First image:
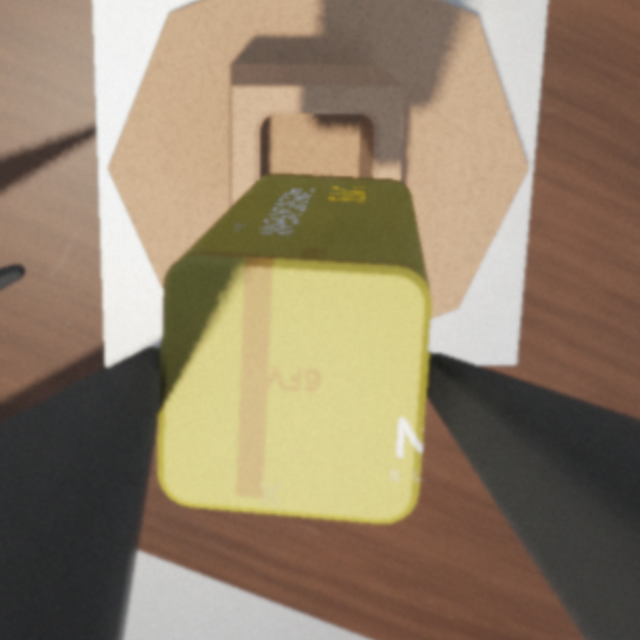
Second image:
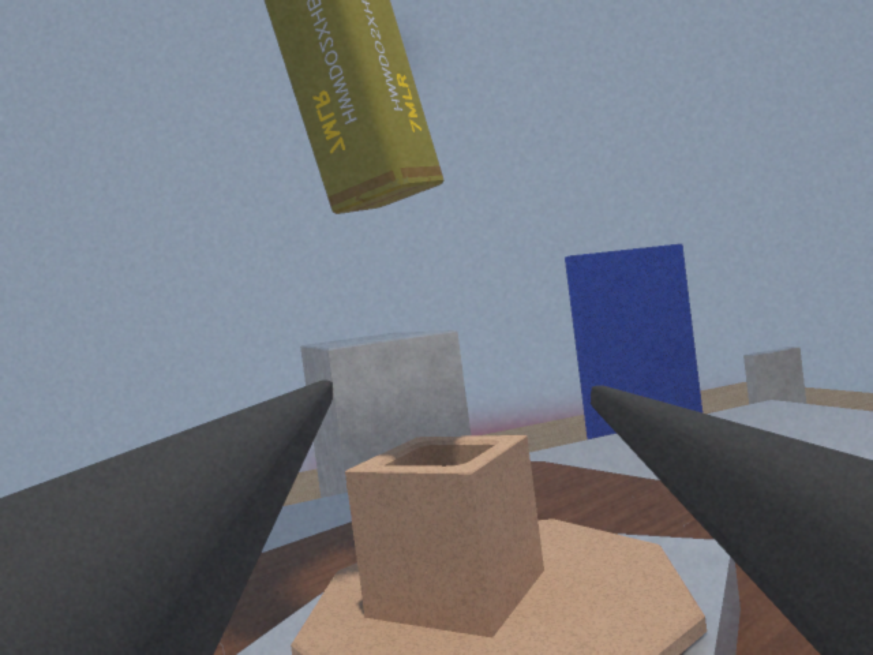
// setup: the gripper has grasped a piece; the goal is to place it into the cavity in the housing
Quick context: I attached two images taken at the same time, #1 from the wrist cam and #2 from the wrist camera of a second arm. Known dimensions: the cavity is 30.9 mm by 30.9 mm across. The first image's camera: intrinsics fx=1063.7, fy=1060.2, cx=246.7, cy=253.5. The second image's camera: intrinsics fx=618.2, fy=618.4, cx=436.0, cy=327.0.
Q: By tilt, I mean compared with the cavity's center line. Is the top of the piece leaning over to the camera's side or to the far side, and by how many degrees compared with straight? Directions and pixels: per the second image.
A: To the camera's side, 4.6 degrees.
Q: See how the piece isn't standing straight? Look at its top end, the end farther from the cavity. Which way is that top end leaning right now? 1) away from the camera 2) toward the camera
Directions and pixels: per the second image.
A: 2
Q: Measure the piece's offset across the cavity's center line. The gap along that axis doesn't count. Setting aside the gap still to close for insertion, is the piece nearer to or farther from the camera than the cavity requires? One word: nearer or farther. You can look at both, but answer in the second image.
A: nearer
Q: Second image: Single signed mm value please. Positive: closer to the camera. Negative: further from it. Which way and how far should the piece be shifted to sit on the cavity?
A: -3.4
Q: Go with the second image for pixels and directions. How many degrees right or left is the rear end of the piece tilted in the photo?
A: 9.9° left.
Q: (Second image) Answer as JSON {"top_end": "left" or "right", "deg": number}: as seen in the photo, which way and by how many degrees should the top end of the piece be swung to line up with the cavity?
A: {"top_end": "right", "deg": 9.9}
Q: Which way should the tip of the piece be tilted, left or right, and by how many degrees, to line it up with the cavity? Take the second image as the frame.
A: Left, 9.9 degrees
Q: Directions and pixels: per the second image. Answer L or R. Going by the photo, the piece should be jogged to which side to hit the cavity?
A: R
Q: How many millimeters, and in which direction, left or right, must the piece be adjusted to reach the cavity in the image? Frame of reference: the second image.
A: 5.4 mm, right
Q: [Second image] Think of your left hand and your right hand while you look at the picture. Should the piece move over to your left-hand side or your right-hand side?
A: It should move over to the right-hand side.
